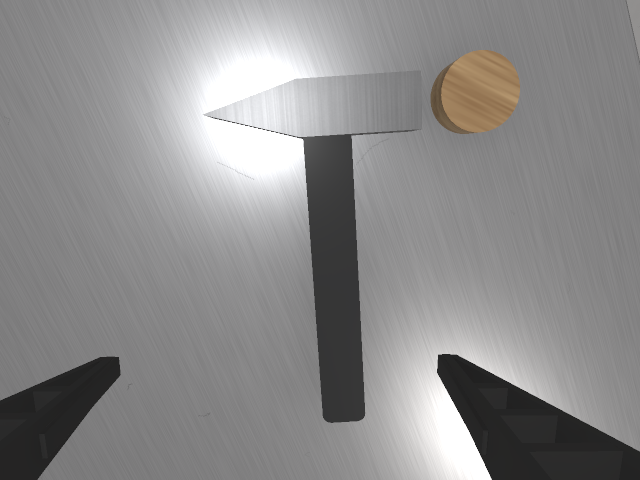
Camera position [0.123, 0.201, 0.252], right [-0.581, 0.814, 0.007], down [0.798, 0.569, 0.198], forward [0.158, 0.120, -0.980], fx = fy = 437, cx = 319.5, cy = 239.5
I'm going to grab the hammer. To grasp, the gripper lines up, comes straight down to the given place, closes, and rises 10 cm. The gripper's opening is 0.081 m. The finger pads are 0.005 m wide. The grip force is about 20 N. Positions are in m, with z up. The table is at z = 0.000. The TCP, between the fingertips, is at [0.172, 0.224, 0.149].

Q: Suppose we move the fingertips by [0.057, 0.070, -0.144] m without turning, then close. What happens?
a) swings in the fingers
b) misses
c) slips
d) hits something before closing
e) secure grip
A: a

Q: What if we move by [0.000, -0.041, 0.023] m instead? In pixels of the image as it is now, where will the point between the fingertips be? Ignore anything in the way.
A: [92, 308]

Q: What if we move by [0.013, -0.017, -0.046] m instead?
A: [229, 305]
